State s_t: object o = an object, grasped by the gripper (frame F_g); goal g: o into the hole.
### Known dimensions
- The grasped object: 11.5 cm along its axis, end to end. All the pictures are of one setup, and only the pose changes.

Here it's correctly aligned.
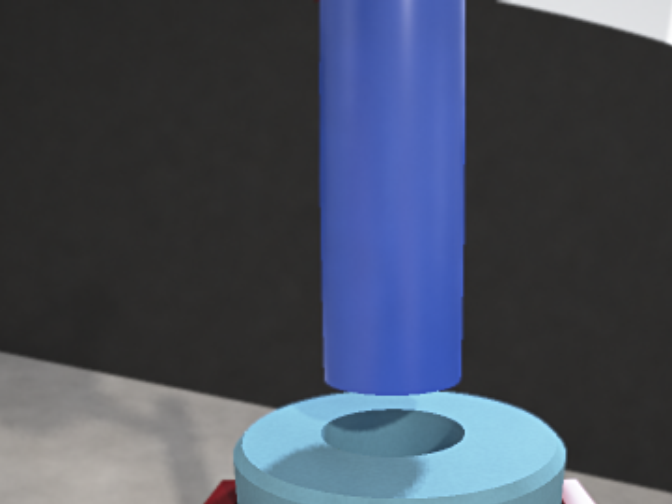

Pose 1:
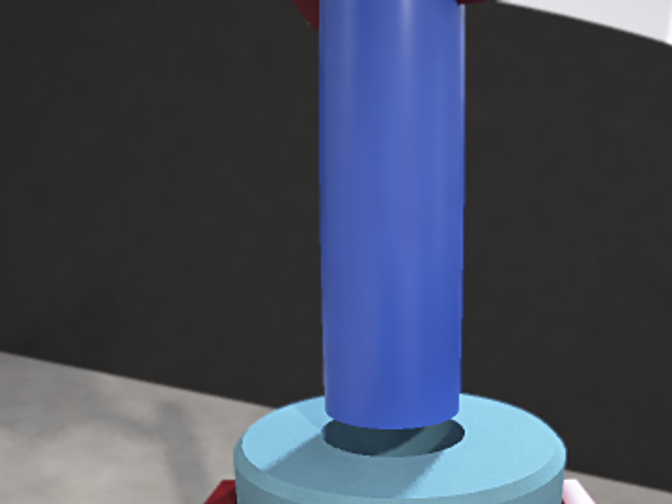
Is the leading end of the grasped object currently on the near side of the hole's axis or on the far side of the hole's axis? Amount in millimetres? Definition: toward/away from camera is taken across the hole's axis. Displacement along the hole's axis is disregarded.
near side, 0.1 mm
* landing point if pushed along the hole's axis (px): [392, 430]
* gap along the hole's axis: 4.5 mm

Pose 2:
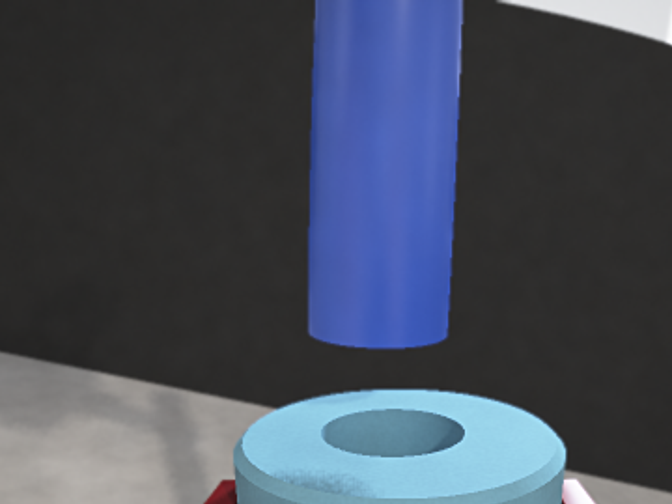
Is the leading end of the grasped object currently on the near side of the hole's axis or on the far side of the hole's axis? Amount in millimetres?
far side, 0.1 mm
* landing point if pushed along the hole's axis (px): [379, 430]
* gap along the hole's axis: 18.3 mm
